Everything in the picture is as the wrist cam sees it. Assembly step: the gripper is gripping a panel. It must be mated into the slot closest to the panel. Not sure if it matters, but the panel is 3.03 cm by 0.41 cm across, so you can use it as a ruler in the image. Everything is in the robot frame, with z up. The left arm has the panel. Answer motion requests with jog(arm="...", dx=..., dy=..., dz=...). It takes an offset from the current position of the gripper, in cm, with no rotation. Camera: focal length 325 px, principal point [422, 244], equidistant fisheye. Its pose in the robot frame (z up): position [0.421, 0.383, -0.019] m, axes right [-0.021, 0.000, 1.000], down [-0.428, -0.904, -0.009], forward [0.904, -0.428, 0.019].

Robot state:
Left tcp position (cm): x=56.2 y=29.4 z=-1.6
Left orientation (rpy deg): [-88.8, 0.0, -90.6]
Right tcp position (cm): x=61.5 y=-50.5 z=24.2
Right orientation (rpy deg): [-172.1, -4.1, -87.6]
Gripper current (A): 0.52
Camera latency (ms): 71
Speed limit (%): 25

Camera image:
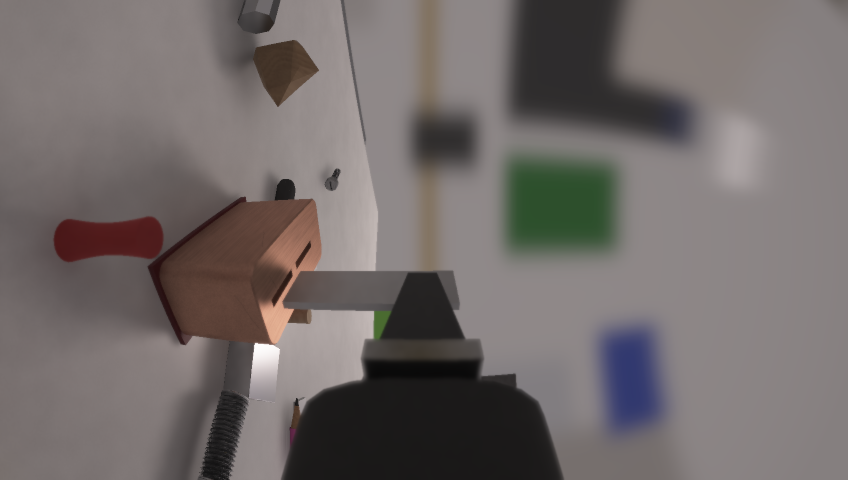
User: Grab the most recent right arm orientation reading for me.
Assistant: [-172.1, -4.1, -87.6]
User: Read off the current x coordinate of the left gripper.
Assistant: 56.2
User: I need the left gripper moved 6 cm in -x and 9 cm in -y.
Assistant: jog(arm="left", dx=-6.0, dy=-9.0, dz=0.0)
